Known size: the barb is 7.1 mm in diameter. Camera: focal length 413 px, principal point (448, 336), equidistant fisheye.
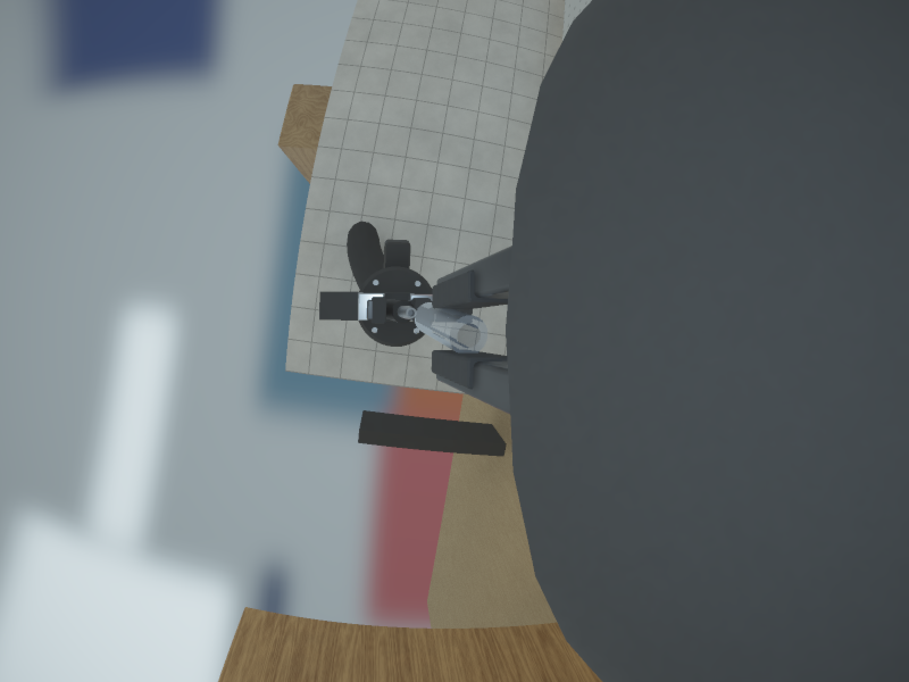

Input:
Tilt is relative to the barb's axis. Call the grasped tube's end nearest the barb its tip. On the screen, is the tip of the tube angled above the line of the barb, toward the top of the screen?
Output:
Yes
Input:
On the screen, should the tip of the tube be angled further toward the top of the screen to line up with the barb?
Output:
No
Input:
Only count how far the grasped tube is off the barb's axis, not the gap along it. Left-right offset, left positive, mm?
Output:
5 mm
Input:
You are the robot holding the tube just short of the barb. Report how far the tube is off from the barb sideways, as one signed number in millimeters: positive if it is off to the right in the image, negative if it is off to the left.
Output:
-5 mm
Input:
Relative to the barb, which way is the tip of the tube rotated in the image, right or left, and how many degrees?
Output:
Left, 2 degrees
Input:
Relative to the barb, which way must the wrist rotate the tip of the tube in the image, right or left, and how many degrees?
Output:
Right, 2 degrees
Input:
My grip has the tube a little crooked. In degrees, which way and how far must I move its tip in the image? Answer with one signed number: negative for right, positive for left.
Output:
-2°
